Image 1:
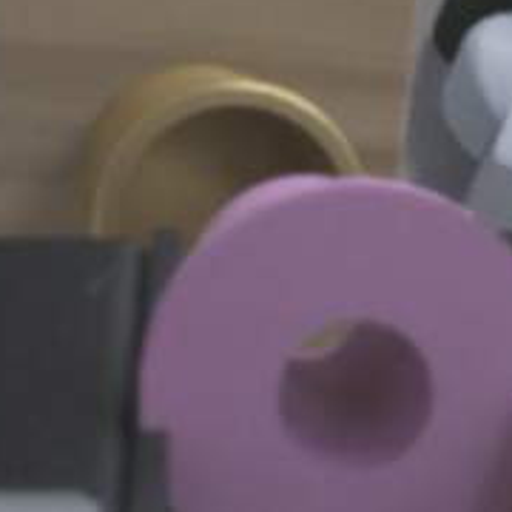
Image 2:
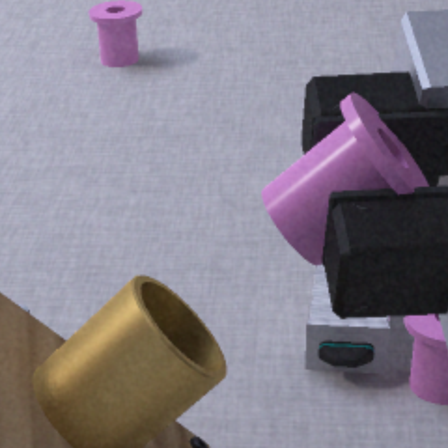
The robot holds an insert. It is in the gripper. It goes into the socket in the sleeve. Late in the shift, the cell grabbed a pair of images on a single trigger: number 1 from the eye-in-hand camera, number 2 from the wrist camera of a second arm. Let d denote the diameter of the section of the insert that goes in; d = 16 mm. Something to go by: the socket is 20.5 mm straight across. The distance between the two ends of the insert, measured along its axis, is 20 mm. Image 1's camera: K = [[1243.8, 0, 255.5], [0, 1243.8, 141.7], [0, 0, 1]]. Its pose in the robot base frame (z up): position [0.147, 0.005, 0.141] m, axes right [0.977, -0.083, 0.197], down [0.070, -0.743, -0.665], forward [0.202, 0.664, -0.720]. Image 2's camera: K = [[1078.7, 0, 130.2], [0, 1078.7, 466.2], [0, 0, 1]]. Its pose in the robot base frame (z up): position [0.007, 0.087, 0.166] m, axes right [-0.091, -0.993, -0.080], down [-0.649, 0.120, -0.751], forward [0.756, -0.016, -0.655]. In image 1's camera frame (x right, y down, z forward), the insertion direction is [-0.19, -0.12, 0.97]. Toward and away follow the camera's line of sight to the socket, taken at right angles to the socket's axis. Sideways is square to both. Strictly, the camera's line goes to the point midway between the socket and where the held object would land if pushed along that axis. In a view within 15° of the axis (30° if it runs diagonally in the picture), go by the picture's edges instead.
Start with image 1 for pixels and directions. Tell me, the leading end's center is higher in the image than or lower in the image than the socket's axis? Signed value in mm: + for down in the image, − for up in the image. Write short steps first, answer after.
Leading end at (304, 295), socket at (234, 222)
Gap along the axis ≈ 26.0 mm
Pushed straight in, it lands at (235, 223)
Its miss has a component of 1.2 px down in the image
Scale that way ≈ 11.35 px/mm
Offset = 1.2 / 11.35 = 0.1 mm
Answer: 0.1
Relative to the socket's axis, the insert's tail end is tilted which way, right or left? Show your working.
Leading end at (304, 295)
20 mm back along its center line: (354, 394)
If it were straight, that would be at (395, 390)
The difference has a component of 40.2 px left
At about 19.08 px/mm, that's 40.2 / 19.08 = 2.1 mm
Its tail end leans asin(2.1 / 20) = 6° that way, so its leading end points right
Answer: left
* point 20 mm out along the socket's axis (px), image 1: (284, 273)
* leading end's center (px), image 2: (292, 226)
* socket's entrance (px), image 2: (181, 326)
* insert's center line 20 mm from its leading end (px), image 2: (391, 149)
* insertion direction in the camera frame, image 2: [-0.69, 0.59, 0.42]
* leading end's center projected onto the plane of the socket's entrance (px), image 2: (181, 326)
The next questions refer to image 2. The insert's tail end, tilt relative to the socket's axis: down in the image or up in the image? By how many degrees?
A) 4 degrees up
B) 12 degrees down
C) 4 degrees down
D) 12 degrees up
C
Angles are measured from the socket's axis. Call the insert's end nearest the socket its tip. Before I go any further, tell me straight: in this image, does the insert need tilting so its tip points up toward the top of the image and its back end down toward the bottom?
No
